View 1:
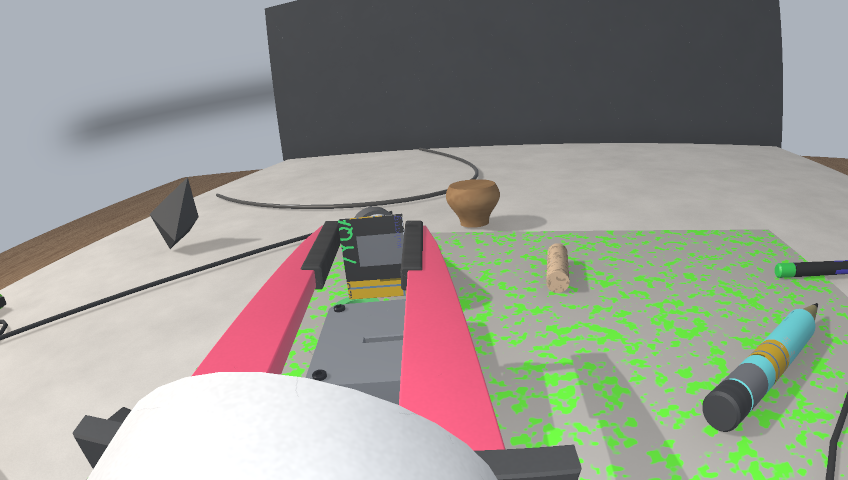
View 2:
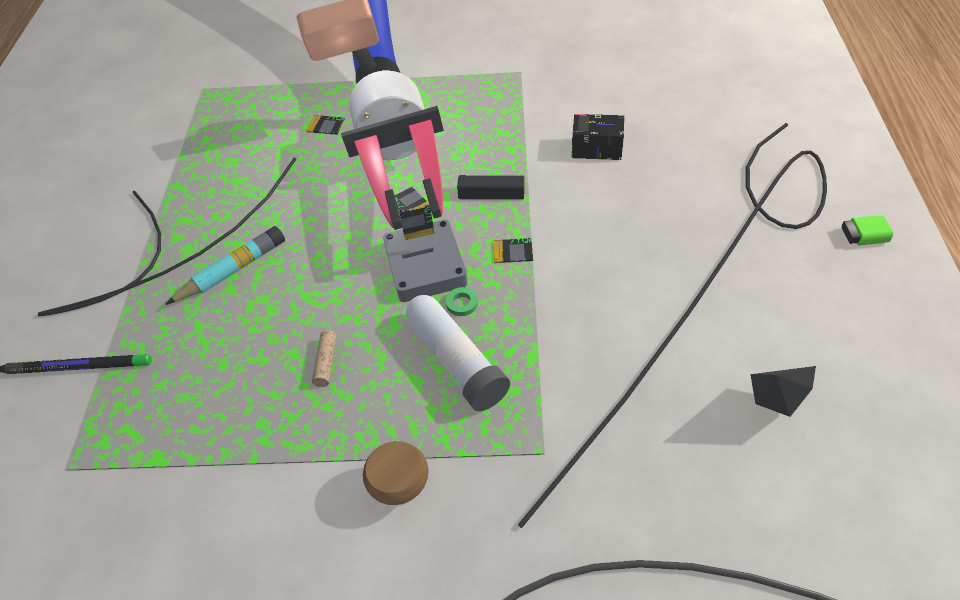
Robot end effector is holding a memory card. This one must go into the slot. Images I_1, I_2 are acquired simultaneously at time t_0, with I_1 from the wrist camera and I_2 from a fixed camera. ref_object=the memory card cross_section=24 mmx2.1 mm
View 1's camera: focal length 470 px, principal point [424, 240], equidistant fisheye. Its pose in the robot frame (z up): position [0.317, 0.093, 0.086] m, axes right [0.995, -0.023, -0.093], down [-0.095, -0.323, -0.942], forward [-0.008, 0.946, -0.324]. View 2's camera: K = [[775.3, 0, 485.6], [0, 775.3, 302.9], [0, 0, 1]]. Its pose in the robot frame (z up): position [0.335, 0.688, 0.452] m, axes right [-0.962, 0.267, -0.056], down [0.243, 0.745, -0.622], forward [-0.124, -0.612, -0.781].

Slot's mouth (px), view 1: [395, 337]
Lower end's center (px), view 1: [380, 296]
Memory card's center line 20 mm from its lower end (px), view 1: [373, 247]
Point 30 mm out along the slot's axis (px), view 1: [386, 269]
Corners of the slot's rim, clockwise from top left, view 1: [364, 337], [427, 332], [427, 337], [363, 342]
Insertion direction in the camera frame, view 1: [0.09, 0.94, 0.32]
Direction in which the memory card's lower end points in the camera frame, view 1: [0.09, 0.96, 0.28]
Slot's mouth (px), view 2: [417, 253]
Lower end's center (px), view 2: [419, 236]
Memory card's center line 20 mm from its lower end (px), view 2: [416, 219]
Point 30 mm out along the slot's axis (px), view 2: [412, 227]
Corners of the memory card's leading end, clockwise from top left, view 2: [404, 238], [434, 232], [434, 234], [405, 240]
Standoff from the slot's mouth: 18.7 mm
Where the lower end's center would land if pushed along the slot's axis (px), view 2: [422, 252]
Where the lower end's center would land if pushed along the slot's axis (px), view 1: [386, 337]

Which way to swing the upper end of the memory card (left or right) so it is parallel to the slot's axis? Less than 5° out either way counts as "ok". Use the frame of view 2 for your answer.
ok

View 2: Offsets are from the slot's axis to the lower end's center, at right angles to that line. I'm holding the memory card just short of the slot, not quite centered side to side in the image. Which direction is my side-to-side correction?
Leftward.

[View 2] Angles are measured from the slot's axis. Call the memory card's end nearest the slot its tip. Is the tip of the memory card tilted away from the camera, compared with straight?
Yes
